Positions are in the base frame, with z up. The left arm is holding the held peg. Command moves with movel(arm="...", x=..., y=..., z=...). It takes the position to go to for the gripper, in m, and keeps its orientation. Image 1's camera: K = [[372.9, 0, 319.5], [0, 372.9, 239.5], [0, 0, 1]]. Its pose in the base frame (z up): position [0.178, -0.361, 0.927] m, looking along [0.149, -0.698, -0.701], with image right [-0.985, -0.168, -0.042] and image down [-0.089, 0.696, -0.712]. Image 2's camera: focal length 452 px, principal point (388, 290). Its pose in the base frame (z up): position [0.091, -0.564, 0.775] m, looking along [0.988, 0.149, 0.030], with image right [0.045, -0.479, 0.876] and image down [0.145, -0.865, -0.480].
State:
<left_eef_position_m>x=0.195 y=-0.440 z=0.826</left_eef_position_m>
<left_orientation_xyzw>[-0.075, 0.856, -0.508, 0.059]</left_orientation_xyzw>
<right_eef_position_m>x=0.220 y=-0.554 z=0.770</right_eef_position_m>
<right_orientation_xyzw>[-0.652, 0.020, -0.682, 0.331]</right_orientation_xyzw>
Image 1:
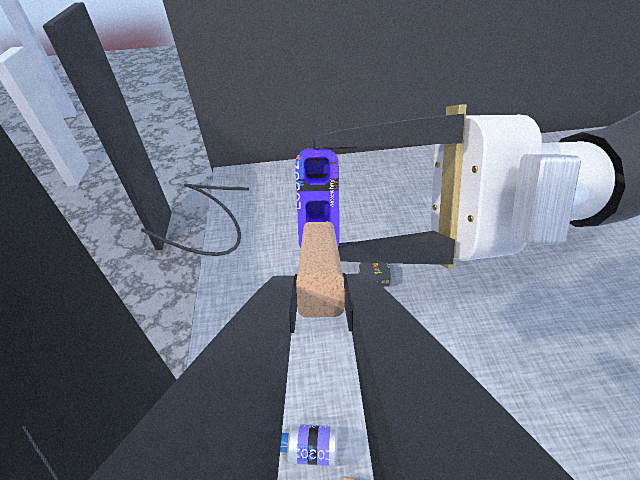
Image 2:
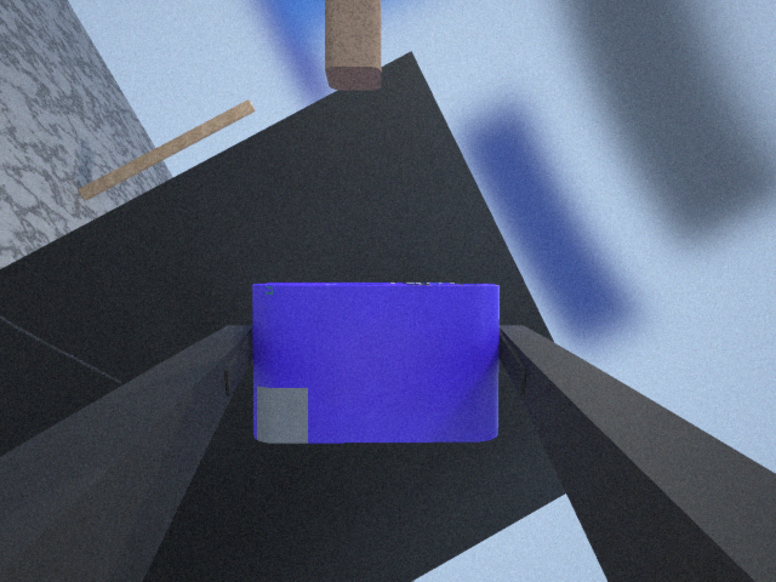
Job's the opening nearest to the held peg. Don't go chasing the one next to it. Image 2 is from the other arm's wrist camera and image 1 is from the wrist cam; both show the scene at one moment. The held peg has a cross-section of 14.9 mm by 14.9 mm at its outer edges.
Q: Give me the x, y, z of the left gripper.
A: x=0.195 y=-0.440 z=0.826
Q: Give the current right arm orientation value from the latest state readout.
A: [-0.652, 0.020, -0.682, 0.331]
